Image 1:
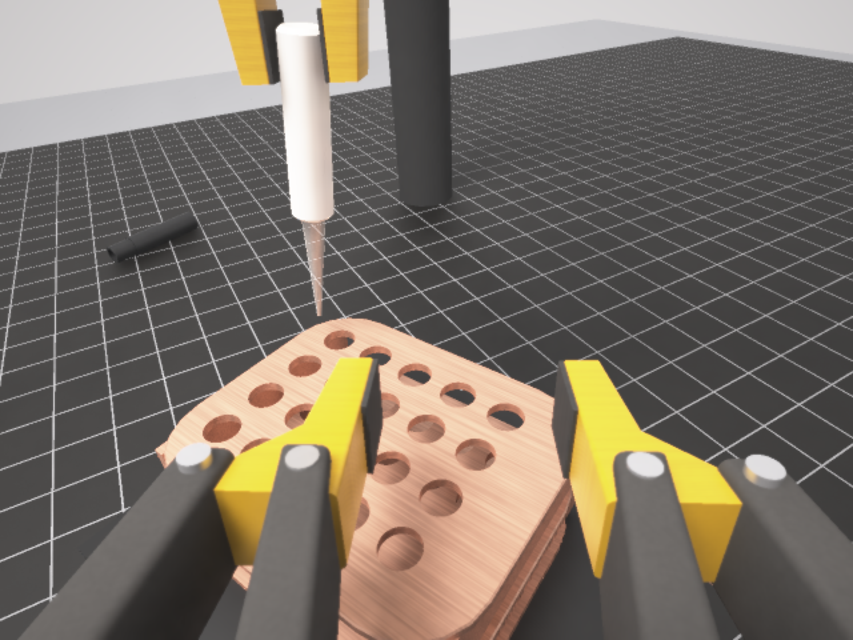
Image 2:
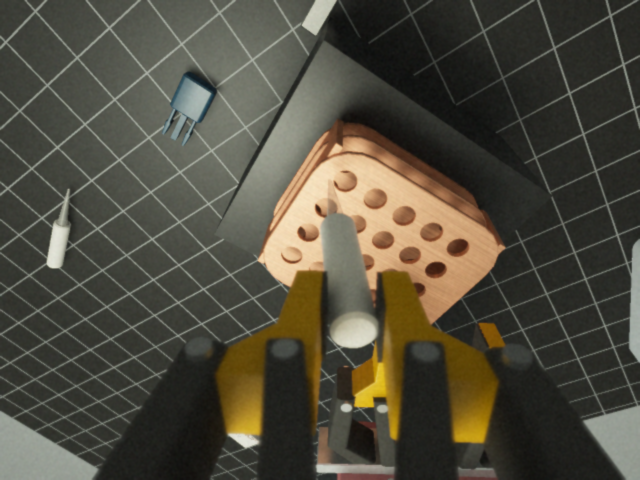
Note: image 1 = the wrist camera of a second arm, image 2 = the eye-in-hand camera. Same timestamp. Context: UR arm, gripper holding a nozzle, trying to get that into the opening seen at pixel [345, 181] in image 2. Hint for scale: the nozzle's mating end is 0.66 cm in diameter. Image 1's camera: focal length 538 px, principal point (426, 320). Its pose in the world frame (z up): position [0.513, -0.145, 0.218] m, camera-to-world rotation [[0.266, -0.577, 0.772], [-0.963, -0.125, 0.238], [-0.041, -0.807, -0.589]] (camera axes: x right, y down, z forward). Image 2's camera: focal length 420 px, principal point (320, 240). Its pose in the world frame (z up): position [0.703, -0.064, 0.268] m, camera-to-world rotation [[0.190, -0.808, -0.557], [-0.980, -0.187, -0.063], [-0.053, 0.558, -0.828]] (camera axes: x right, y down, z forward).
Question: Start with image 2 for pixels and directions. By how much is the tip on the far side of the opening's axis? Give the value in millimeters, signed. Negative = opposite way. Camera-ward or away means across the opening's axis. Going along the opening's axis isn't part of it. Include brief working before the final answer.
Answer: Image 2: tip at (329, 180), opening at (345, 181)
Image 1: tip at (319, 314), opening at (339, 339)
Let g be the gap along the axis, d the offset away from image 2's camera, and s the offset to the right in image 2
s ≈ -6.1 mm
In image 2 it looks -0.3 mm out along the axis: 0.44 g + 0.9 d + 0.04 s = -0.3
In image 1 it looks 8.6 mm out along the axis: 0.8 g - 0.57 d - 0.19 s = 8.6
Solving: g = 6.9 mm, d = -3.4 mm
=> -3.4
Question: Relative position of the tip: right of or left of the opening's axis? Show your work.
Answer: Tip at (329, 180), opening at (345, 181)
Gap along the axis ≈ 6.8 mm
Pushed straight in, it lands at (330, 172)
Its miss has a component of 15.5 px left
Scale that way ≈ 2.54 px/mm
Offset = 15.5 / 2.54 = 6.1 mm
=> left
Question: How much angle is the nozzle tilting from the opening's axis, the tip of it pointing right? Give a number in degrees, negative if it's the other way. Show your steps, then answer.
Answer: Tip at (329, 180)
50 mm back along its center line: (342, 258)
If it were straight, that would be at (323, 259)
The difference has a component of 19.0 px right
At about 3.57 px/mm, that's 19.0 / 3.57 = 5.3 mm
Its back end leans asin(5.3 / 50) = 6° that way, so its tip points left
=> -6
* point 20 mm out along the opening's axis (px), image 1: (330, 284)
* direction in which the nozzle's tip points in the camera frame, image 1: [-0.07, 0.81, 0.59]
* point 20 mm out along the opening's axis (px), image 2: (345, 206)
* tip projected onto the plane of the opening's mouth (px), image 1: (322, 332)
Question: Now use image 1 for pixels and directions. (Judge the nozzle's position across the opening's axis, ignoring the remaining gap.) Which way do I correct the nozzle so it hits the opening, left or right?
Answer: right
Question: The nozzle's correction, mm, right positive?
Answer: 4.6 mm
